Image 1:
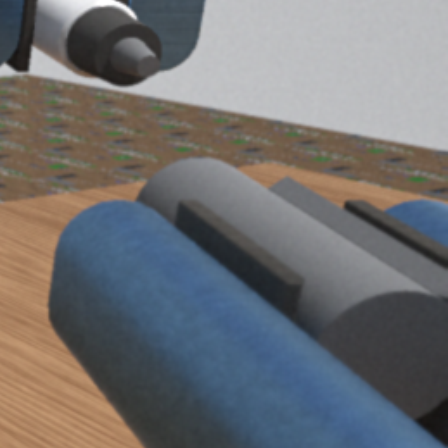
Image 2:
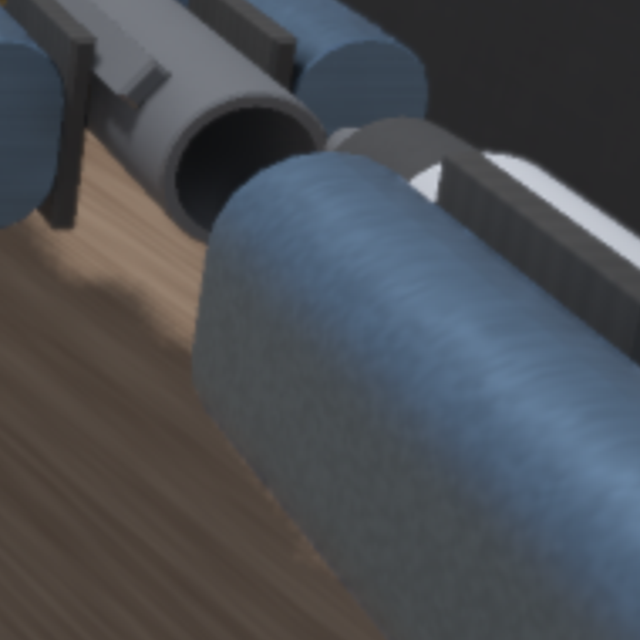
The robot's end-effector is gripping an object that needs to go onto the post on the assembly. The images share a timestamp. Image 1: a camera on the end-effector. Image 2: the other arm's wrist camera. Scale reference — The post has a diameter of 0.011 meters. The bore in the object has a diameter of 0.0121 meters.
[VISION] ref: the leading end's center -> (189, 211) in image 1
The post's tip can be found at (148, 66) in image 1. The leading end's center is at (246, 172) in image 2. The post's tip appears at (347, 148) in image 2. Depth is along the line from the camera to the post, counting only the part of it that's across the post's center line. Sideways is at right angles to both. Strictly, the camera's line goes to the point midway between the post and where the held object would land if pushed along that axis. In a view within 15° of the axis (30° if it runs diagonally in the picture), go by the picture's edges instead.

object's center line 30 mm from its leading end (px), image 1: (352, 335)
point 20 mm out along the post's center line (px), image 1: (226, 108)
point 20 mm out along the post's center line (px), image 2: (229, 52)
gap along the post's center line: 23.8 mm
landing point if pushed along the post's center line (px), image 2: (386, 303)
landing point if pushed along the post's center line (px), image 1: (104, 146)
